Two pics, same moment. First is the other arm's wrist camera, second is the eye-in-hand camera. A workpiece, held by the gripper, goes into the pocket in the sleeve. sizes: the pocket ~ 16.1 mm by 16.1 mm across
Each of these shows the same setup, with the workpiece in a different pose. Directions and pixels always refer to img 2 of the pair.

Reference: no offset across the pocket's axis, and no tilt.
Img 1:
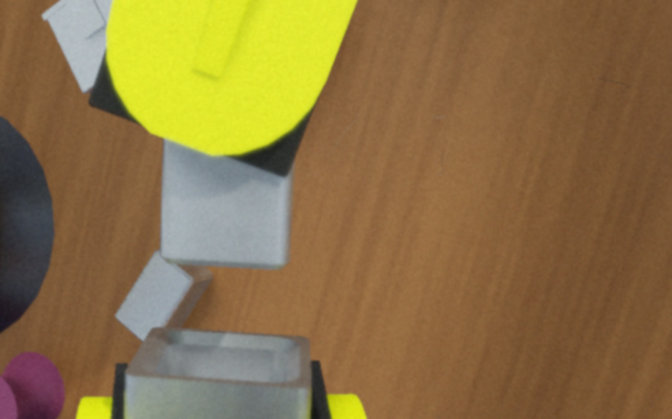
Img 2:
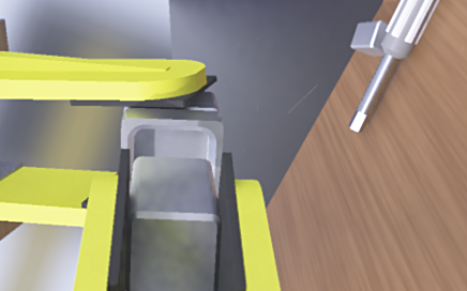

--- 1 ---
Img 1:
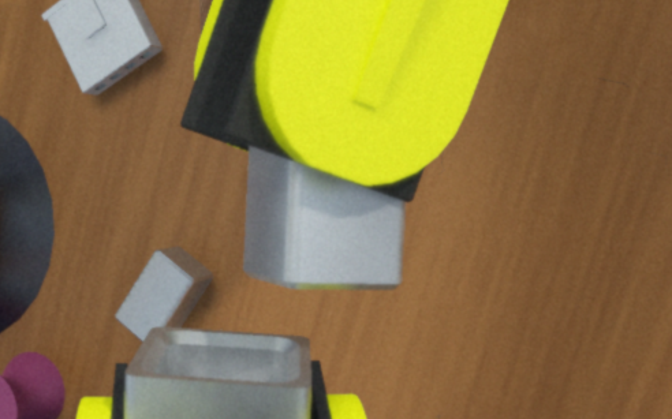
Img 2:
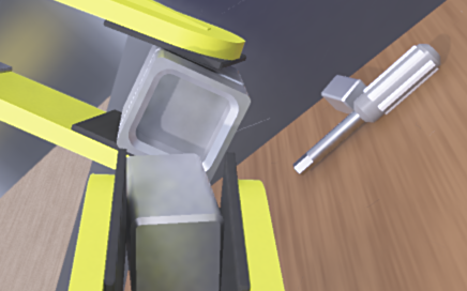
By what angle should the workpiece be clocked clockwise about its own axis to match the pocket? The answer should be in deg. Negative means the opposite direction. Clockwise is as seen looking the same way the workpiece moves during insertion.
25
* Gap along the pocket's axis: 9.8 mm
